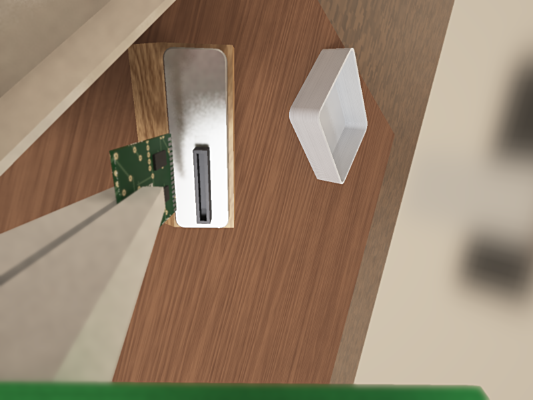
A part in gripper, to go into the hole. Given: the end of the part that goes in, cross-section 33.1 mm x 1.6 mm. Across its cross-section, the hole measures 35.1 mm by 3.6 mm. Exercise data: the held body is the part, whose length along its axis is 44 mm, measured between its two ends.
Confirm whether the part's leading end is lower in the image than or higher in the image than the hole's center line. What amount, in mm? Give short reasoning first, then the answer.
Leading end at (172, 173), hole at (201, 188)
Gap along the axis ≈ 18.1 mm
Pushed straight in, it lands at (181, 163)
Its miss has a component of 25.8 px toward the top of the picture
Scale that way ≈ 1.99 px/mm
Offset = 25.8 / 1.99 = 13.0 mm
Answer: Higher, 13.0 mm

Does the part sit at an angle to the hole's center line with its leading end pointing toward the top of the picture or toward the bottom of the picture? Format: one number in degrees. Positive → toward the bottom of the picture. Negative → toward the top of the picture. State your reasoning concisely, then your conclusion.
Leading end at (172, 173)
20 mm back along its center line: (153, 185)
If it were straight, that would be at (159, 187)
The difference has a component of 1.8 px toward the top of the picture
At about 2.64 px/mm, that's 1.8 / 2.64 = 0.7 mm
Its tail end leans asin(0.7 / 20) = 2° that way, so its leading end points toward the bottom of the picture
Answer: 2

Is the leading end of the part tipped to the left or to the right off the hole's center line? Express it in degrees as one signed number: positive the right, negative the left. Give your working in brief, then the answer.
Leading end at (172, 173)
20 mm back along its center line: (153, 185)
If it were straight, that would be at (159, 187)
The difference has a component of 5.7 px to the left
At about 2.78 px/mm, that's 5.7 / 2.78 = 2.1 mm
Its tail end leans asin(2.1 / 20) = 6° that way, so its leading end points to the right
Answer: 6

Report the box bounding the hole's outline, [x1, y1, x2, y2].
[196, 153, 206, 221]

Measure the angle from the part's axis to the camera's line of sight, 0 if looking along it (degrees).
24 degrees

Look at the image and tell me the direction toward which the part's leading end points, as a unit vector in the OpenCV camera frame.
[0.06, -0.31, 0.95]
